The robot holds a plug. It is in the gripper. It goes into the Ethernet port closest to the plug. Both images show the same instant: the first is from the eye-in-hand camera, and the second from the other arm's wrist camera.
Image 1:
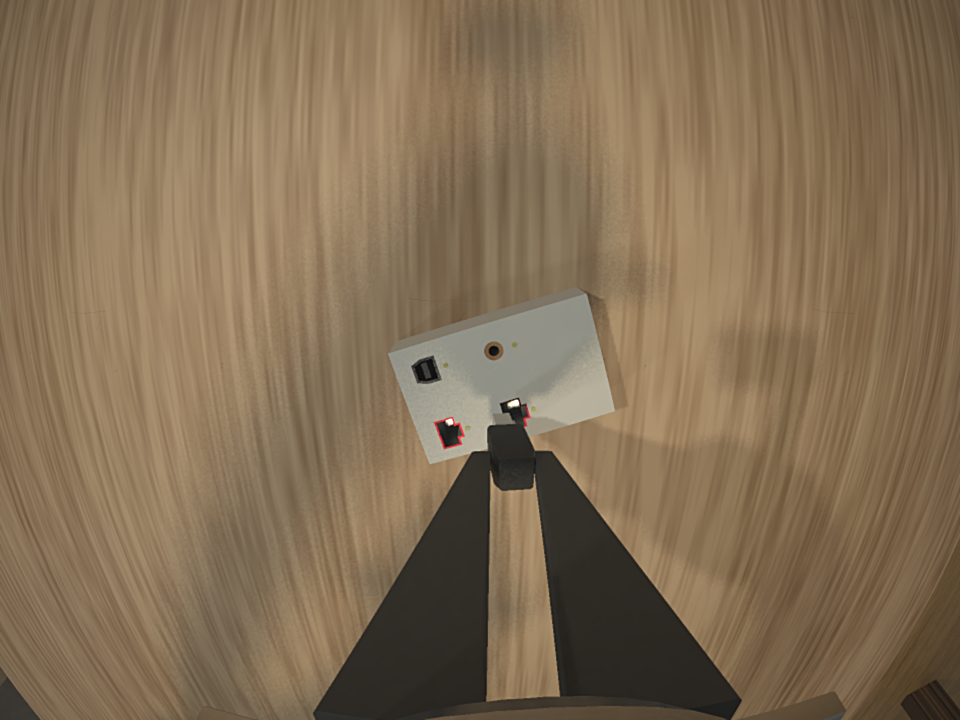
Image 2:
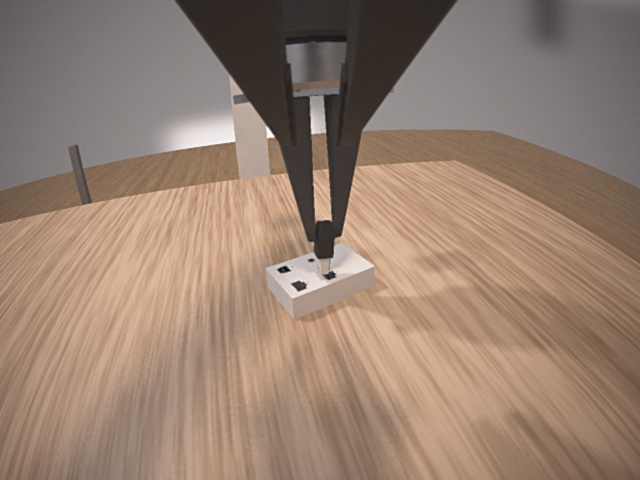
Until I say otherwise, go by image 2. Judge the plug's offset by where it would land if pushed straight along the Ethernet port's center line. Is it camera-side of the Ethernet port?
Yes.
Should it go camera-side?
No.
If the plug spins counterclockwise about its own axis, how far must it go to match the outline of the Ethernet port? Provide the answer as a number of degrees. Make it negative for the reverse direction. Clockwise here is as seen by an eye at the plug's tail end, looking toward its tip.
17
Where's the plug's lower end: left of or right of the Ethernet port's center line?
Left
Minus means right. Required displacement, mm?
-4.8 mm
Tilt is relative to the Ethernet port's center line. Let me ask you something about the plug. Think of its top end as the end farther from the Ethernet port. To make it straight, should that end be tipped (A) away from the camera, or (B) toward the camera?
B
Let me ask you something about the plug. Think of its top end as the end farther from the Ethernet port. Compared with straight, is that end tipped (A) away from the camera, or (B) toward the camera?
A
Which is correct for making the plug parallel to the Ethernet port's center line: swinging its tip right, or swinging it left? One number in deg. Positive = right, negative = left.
4
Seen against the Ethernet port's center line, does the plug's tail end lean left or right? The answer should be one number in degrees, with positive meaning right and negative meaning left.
4
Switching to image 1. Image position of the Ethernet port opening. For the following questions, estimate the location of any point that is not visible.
(513, 414)
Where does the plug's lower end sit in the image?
(500, 426)
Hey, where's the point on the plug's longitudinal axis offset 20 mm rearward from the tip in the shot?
(507, 446)
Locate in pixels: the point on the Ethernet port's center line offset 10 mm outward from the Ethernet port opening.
(515, 424)
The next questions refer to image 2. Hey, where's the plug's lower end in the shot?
(322, 271)
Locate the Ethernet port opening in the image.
(328, 275)
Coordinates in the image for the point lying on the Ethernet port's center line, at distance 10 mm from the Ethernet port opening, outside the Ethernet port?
(328, 265)
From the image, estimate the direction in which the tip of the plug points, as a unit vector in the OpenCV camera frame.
[-0.04, 0.91, 0.42]
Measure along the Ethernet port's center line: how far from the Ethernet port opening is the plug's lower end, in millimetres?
6.8 mm
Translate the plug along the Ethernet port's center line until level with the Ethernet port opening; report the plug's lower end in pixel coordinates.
(322, 277)
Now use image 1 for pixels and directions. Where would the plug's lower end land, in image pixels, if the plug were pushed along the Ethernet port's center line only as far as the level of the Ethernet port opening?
(500, 420)
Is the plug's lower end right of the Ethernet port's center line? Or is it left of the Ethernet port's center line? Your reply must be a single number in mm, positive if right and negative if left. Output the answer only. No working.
-5.9
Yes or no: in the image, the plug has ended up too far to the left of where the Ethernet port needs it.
Yes
